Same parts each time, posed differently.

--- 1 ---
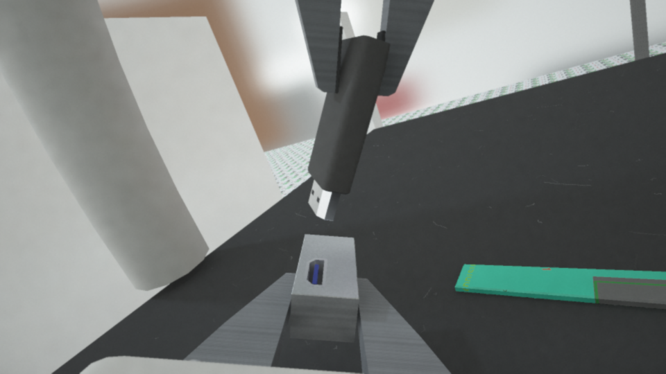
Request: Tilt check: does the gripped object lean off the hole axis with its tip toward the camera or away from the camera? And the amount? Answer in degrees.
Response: toward, 3.0 deg
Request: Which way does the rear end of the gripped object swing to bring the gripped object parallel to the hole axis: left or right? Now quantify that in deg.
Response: left, 10.9 deg
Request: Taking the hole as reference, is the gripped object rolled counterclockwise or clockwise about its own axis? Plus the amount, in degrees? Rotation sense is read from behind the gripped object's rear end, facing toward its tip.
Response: counterclockwise, 18.6 deg

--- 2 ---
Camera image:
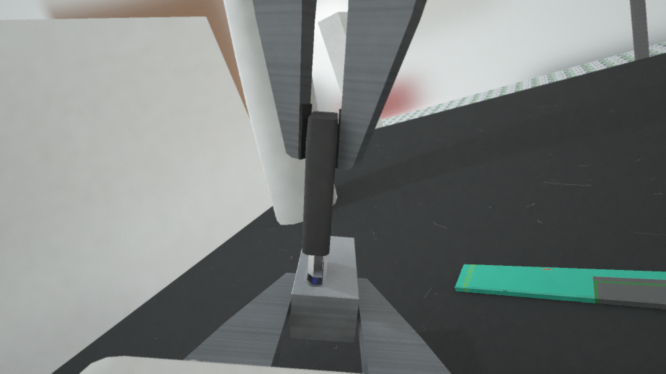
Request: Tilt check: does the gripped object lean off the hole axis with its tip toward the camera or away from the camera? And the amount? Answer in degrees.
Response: toward, 0.2 deg
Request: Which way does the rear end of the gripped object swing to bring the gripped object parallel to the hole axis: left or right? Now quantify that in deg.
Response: right, 0.3 deg
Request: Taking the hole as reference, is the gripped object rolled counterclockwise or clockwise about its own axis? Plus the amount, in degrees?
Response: 0.0 deg

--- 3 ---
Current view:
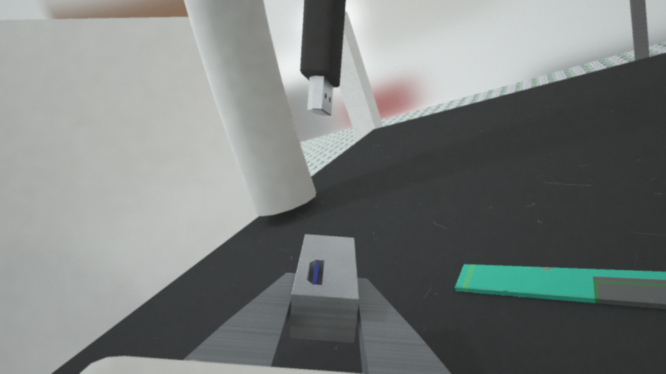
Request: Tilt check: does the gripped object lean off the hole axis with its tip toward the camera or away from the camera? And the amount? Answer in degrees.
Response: toward, 12.5 deg
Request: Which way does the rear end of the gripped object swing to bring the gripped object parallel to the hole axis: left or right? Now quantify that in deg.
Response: left, 0.6 deg
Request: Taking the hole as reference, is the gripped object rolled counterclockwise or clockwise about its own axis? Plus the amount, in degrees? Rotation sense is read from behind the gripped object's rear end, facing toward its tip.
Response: clockwise, 9.8 deg

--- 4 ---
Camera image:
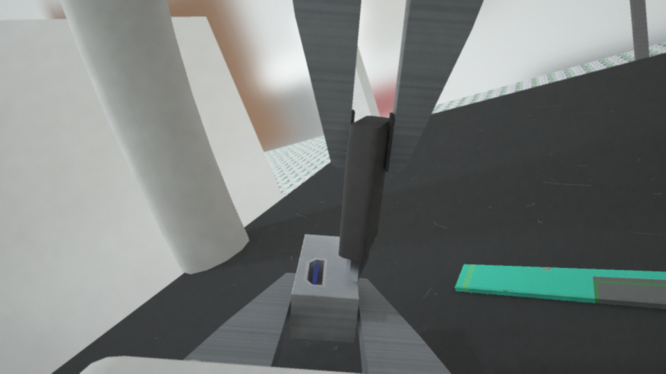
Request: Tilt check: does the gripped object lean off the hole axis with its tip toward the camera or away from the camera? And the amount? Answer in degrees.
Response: away, 2.9 deg
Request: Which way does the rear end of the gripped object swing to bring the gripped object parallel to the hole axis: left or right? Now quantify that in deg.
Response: right, 0.2 deg
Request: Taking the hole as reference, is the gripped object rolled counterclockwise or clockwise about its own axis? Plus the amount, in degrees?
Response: clockwise, 18.3 deg

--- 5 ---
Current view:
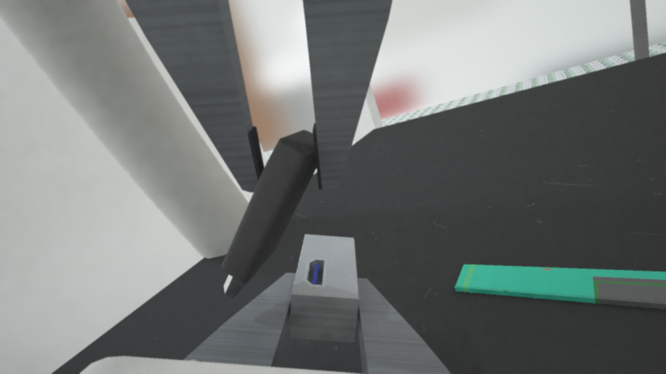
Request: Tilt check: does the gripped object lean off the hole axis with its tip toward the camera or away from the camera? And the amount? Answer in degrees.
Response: away, 8.9 deg
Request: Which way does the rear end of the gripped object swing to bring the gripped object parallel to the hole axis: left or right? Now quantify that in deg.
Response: left, 21.3 deg
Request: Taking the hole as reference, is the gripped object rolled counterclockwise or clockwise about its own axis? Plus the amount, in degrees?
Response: clockwise, 13.5 deg

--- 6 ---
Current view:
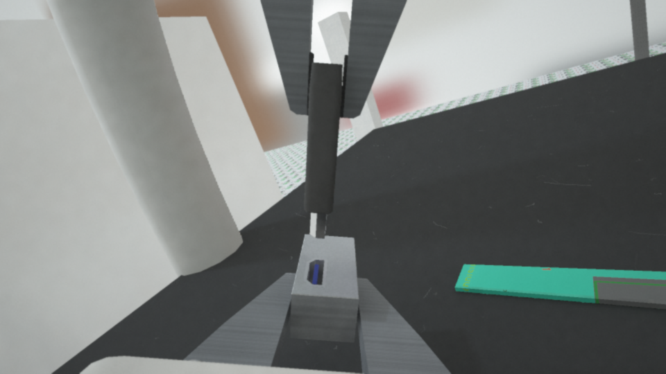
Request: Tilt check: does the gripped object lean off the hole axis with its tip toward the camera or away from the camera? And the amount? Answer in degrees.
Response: 0.0 deg
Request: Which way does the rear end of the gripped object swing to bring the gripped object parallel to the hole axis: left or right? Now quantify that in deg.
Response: 0.0 deg
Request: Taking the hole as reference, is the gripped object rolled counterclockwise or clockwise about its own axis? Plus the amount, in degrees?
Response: 0.0 deg
